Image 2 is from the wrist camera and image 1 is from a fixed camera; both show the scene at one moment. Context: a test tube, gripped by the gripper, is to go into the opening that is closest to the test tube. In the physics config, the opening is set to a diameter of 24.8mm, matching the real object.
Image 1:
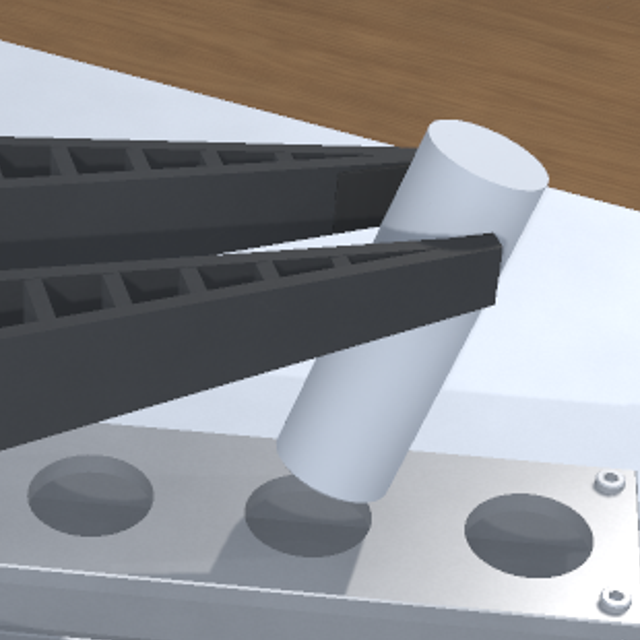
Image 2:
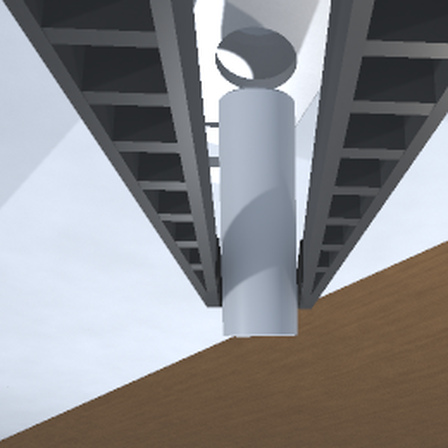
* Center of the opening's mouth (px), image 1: (308, 514)
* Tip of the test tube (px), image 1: (330, 468)
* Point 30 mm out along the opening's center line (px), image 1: (318, 392)
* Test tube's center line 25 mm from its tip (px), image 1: (383, 363)
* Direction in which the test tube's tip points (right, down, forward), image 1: [-0.35, 0.79, 0.51]
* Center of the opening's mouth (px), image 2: (256, 61)
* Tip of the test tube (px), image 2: (256, 100)
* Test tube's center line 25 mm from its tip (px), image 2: (257, 185)
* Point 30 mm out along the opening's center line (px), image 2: (255, 146)
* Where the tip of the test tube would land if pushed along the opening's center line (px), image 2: (256, 70)
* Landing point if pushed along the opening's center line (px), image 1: (326, 511)

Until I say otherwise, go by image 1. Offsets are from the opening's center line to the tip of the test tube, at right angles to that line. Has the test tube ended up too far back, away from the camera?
Yes

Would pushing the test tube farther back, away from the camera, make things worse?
Yes

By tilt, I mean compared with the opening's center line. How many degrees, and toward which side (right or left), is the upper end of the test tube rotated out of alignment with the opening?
18.9° to the right

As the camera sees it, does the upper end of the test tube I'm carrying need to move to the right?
No

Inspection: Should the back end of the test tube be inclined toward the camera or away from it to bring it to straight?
The back end should be inclined 9.0° toward the camera.

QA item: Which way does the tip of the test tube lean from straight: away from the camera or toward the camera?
The tip leans 9.0° toward the camera.

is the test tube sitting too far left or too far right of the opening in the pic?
too far right
